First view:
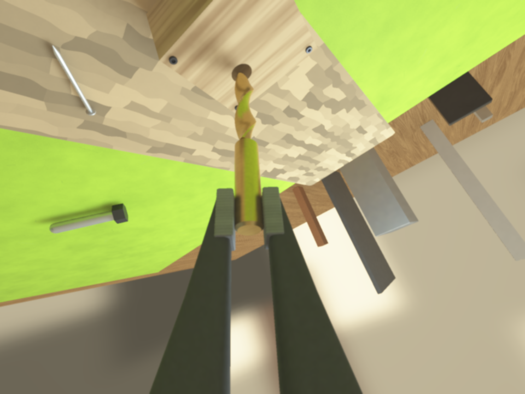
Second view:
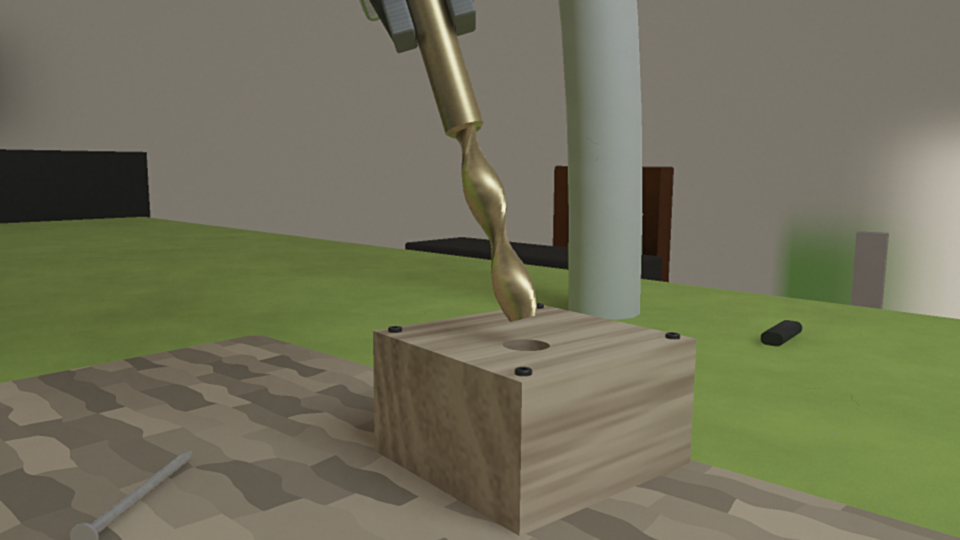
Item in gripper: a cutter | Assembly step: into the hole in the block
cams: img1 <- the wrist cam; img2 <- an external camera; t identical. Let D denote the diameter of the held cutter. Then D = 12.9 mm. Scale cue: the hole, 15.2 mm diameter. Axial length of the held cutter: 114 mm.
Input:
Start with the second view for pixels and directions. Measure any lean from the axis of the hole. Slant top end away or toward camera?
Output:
toward
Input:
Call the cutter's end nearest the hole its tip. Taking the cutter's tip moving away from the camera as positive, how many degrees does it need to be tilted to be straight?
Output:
10°
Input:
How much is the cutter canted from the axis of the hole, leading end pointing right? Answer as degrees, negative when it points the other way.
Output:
18
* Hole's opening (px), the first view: [241, 73]
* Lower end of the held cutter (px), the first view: [244, 80]
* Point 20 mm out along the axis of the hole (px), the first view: [251, 94]
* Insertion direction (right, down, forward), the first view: [-0.34, -0.88, 0.34]
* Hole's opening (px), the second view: [526, 345]
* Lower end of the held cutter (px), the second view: [522, 318]
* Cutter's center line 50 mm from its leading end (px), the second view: [477, 169]
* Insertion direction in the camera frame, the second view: [-0.01, 0.99, 0.14]
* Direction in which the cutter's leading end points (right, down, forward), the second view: [0.29, 0.96, -0.05]
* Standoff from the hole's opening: 8.3 mm
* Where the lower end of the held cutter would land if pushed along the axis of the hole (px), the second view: [522, 344]
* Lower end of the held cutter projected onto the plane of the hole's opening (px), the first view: [240, 72]
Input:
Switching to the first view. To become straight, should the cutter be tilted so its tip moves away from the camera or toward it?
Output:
It should be tilted so its tip moves toward the camera.
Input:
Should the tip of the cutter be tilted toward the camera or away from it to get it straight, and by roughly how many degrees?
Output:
Toward the camera, 17°
